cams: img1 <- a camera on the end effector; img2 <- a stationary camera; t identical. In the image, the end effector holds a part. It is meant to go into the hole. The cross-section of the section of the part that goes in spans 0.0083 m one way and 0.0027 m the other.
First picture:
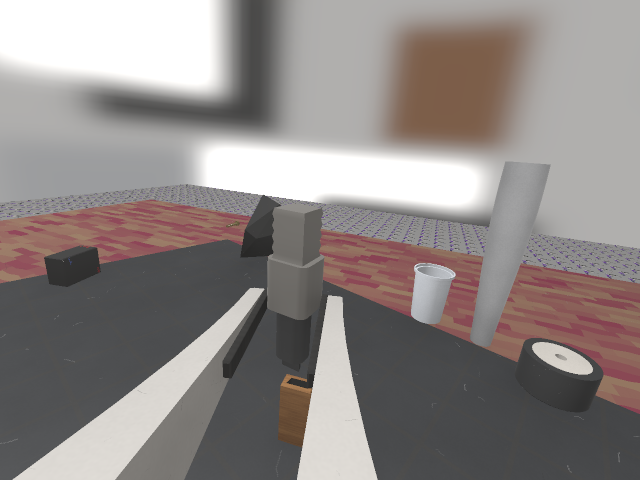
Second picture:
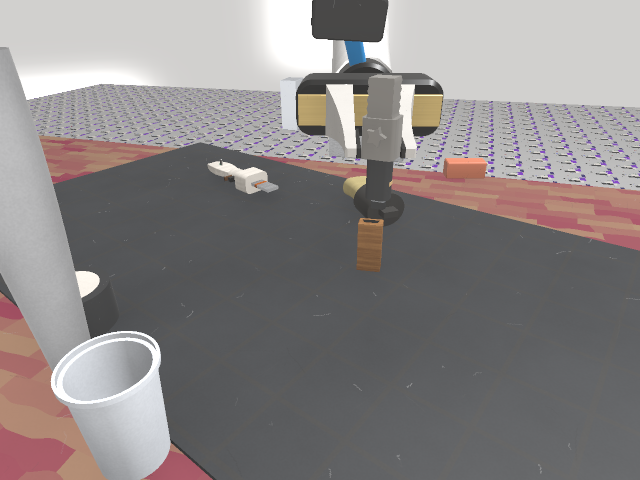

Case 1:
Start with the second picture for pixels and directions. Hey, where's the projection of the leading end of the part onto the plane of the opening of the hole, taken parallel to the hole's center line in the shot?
[376, 221]
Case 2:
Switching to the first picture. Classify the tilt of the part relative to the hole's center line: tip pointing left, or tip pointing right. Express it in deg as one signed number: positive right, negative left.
1
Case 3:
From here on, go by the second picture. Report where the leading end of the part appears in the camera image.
[377, 208]
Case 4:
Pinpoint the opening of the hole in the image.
[370, 221]
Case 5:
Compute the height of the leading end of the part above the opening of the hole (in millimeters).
7.8
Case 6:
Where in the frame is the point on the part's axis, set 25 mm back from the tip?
[380, 162]
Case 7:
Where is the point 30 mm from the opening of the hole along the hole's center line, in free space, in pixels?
[373, 168]
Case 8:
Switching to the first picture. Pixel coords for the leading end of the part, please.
[292, 366]
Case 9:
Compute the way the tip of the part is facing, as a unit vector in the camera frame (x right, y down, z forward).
[-0.06, 0.95, 0.31]
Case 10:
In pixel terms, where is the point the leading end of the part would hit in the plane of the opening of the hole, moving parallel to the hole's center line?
[291, 381]
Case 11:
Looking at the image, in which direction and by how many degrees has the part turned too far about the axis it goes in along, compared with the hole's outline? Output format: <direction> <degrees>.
clockwise 13
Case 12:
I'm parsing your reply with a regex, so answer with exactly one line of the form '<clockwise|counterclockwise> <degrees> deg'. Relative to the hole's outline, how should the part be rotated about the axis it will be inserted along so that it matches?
counterclockwise 13 deg
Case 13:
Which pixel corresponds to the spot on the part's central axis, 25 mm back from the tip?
[294, 313]
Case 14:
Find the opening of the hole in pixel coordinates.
[298, 382]
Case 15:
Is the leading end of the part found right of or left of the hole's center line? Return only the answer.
Left
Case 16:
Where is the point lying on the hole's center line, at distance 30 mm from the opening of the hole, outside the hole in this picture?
[302, 319]
